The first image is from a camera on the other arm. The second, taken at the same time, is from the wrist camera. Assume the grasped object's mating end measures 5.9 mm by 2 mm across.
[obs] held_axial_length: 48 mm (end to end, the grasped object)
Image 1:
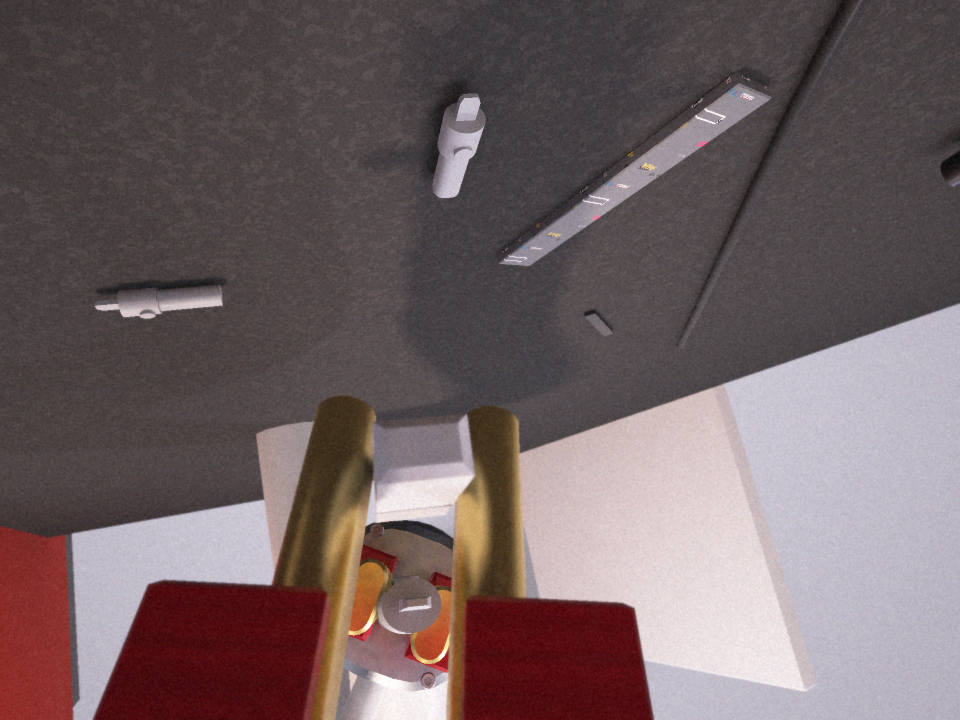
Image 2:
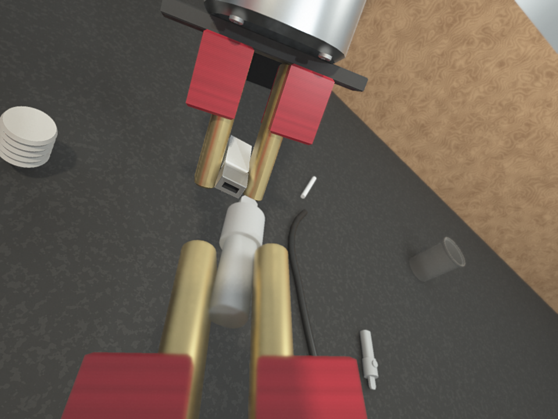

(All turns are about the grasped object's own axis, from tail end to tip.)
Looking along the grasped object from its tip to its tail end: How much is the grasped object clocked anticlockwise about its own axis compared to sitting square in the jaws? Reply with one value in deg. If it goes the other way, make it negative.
24.7
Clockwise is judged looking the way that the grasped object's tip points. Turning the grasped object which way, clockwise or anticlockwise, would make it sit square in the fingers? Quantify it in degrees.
24.7° anticlockwise
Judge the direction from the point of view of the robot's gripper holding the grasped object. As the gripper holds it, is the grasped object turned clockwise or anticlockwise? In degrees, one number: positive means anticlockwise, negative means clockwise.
-24.7
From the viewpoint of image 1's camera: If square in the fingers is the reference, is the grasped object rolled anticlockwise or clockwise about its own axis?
anticlockwise
